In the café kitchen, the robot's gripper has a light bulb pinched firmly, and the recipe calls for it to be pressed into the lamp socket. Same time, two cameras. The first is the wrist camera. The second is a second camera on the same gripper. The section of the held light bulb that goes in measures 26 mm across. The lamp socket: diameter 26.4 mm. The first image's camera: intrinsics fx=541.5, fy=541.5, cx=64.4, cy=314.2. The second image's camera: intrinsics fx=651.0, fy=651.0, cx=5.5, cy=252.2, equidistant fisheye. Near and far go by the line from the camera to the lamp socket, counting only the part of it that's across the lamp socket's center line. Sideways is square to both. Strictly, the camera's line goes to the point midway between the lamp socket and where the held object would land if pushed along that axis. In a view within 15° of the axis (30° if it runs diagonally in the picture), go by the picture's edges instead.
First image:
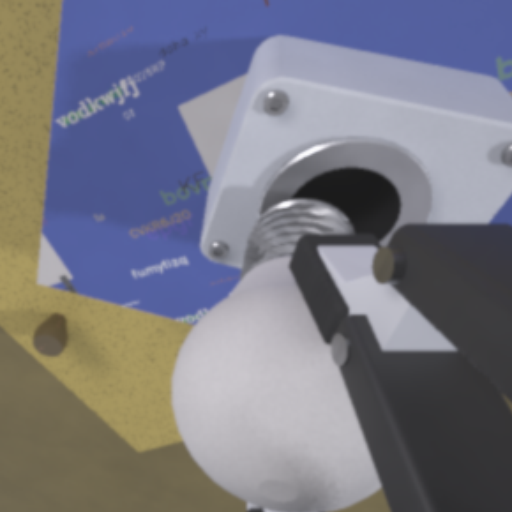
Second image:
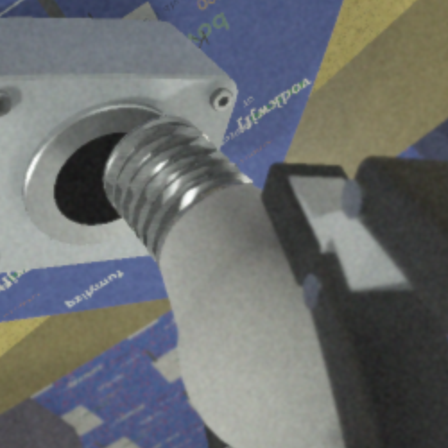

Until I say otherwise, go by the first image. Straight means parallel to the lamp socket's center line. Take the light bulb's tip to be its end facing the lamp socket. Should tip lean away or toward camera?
toward
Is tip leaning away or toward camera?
away
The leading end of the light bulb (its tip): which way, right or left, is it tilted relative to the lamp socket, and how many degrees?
Right, 4.4°
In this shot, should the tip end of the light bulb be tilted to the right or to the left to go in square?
It should be tilted to the left.
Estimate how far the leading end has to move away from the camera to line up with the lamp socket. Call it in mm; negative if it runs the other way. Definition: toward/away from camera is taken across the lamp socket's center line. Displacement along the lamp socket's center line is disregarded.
-3.2
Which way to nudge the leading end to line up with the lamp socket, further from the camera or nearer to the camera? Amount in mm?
Nearer, 3.2 mm
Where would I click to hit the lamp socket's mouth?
(340, 214)
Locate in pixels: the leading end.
(299, 240)
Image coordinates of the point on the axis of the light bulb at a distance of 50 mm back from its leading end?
(287, 380)
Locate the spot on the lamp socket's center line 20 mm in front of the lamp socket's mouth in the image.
(348, 262)
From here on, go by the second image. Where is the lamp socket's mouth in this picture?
(108, 181)
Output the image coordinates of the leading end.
(152, 162)
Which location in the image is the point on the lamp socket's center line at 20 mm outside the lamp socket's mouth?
(144, 238)
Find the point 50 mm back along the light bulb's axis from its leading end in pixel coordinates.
(287, 325)
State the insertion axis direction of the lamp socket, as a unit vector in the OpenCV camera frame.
[-0.26, -0.67, 0.70]
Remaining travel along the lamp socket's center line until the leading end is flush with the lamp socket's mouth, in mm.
4.0 mm
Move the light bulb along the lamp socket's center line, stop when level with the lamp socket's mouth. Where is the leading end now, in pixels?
(144, 151)
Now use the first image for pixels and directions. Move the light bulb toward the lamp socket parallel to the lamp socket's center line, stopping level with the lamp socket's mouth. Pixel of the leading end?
(299, 231)
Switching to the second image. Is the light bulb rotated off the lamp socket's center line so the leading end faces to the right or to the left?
Left
